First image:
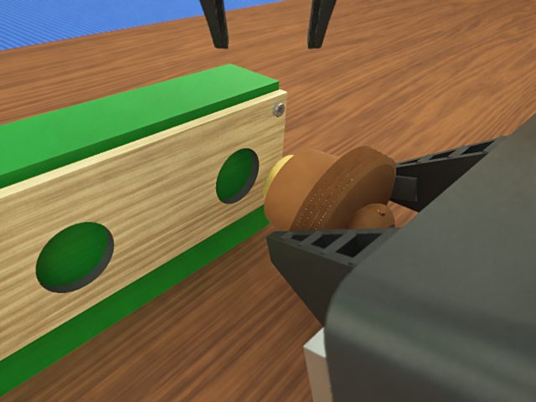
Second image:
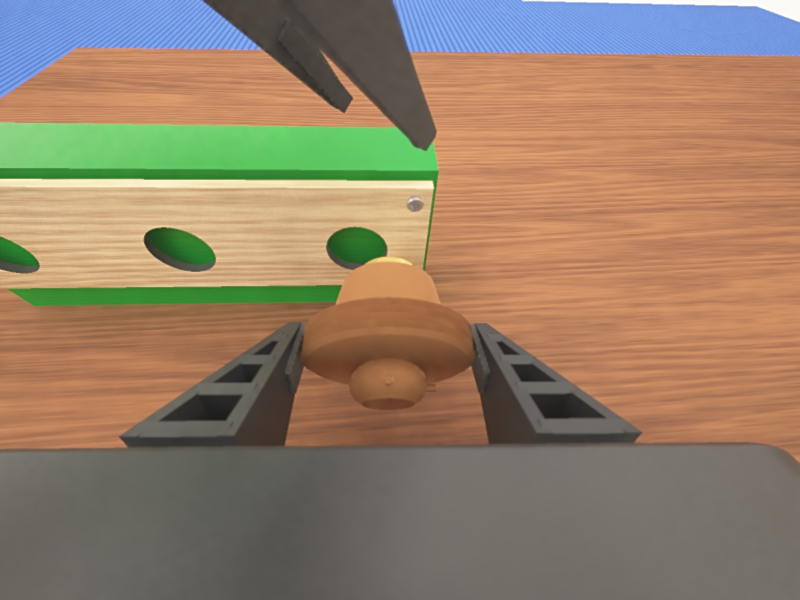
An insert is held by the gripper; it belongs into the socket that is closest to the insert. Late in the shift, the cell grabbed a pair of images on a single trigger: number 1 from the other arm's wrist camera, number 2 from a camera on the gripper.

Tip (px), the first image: (281, 178)
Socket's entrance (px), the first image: (238, 176)
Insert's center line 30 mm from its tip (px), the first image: (342, 218)
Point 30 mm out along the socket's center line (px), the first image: (298, 209)
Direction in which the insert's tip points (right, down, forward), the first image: [-0.72, -0.50, 0.48]
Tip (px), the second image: (388, 274)
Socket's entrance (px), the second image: (357, 250)
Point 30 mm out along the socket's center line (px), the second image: (353, 315)
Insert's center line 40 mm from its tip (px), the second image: (388, 382)
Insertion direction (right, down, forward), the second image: [-0.04, -0.81, 0.59]
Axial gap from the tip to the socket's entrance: 11.8 mm
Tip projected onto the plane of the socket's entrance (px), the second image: (388, 251)
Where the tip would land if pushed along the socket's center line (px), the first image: (259, 167)
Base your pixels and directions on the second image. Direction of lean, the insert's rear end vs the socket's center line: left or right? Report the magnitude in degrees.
Left, 1°
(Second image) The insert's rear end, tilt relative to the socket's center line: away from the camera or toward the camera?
Away
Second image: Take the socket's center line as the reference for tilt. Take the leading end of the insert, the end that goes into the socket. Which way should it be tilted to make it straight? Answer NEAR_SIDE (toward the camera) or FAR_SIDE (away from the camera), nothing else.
FAR_SIDE
